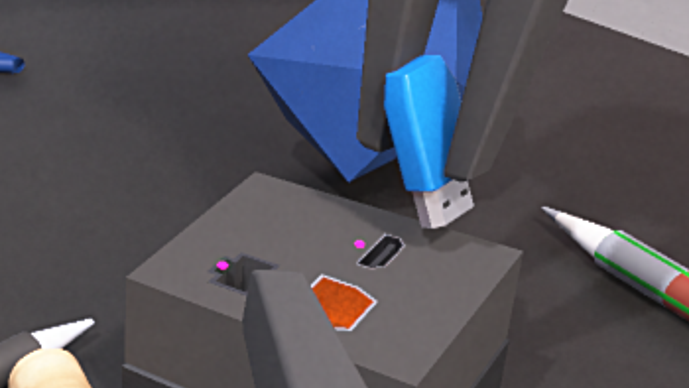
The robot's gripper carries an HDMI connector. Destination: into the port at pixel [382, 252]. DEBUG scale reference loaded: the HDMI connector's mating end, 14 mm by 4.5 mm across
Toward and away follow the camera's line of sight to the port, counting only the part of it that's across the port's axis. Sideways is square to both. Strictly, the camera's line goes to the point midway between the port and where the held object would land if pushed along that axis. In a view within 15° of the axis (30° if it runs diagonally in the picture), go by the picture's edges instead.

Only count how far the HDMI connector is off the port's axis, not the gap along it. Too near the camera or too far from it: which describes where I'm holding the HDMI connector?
Too far from it.
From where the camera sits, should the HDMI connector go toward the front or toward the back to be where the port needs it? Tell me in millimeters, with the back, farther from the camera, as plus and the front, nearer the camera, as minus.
-6.0 mm
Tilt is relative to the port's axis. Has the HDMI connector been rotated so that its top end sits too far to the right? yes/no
no
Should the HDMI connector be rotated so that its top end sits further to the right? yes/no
yes
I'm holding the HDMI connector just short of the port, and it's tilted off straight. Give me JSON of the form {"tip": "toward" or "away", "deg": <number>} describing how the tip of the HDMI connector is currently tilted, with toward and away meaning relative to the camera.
{"tip": "toward", "deg": 7}
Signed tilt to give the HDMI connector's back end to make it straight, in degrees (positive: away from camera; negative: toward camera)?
-7°
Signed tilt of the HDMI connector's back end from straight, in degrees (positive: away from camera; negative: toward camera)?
+7°
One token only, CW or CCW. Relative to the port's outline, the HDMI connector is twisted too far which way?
CW
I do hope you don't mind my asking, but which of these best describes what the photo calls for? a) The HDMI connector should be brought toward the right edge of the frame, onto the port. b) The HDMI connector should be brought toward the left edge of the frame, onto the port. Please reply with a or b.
b
